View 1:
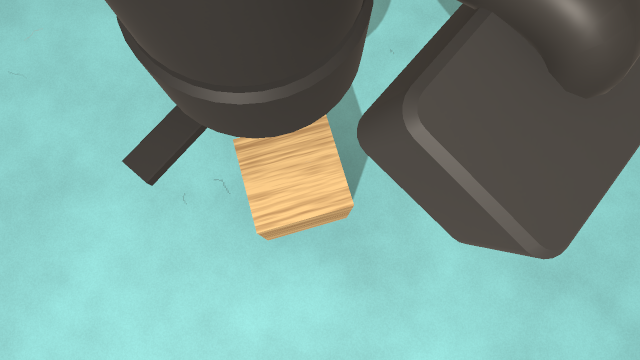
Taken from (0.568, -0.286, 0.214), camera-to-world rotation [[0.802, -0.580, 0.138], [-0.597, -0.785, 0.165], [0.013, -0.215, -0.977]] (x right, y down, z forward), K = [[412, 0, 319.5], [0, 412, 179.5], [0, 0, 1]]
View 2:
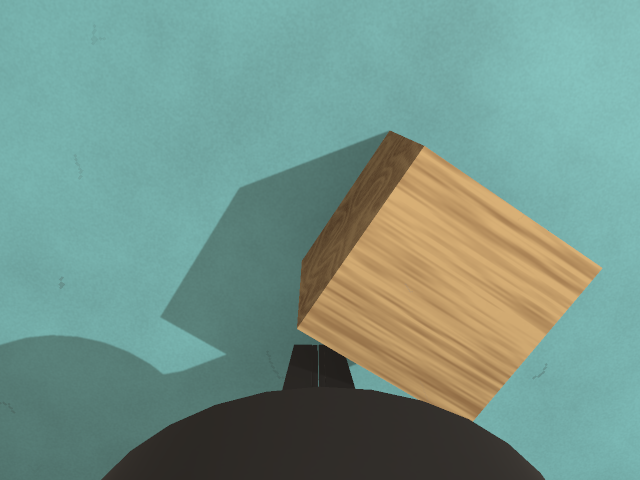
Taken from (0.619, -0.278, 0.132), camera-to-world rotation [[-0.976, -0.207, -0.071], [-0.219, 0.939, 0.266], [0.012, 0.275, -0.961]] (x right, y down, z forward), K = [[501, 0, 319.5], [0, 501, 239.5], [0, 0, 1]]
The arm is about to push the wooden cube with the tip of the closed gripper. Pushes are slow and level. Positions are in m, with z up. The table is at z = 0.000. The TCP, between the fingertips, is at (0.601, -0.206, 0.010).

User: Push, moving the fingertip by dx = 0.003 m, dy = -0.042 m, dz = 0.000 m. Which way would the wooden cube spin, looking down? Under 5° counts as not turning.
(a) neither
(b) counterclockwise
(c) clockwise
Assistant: c

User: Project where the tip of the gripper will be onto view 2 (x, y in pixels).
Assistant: (344, 230)
